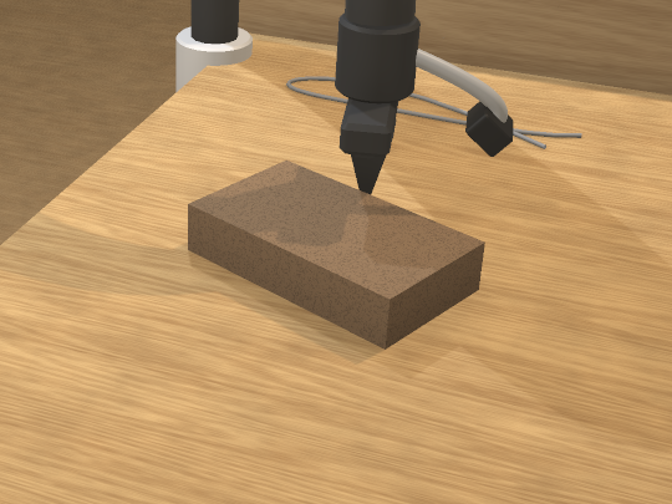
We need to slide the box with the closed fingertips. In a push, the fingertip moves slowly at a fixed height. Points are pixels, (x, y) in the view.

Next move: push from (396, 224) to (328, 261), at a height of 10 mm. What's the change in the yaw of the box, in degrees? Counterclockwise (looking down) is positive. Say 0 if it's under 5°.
0

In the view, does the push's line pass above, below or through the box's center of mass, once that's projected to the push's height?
Through it

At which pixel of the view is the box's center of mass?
(331, 246)
